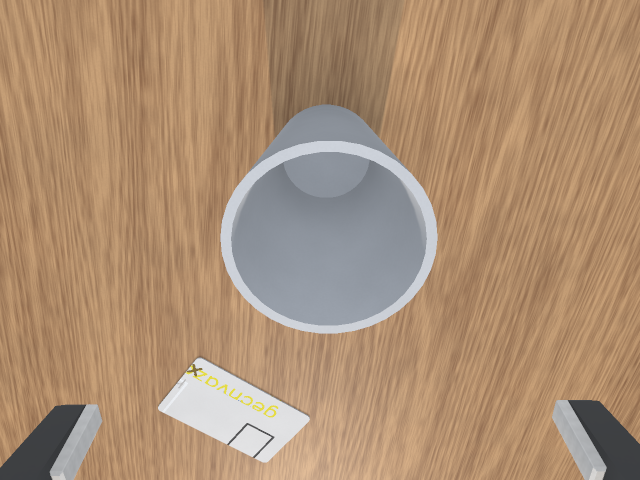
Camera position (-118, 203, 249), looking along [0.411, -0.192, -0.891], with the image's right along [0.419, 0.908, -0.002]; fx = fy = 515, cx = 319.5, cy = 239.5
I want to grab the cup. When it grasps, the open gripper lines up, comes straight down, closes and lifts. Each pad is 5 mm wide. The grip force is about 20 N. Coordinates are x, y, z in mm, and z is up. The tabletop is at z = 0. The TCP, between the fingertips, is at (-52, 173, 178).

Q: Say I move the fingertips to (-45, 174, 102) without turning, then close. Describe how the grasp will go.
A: The fingers miss it, and close on air.

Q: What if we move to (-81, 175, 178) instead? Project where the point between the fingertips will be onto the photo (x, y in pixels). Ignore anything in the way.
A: (260, 287)

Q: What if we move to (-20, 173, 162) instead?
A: (379, 448)

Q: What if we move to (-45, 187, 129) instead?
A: (380, 275)

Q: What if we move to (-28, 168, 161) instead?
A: (345, 432)

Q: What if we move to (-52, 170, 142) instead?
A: (313, 307)
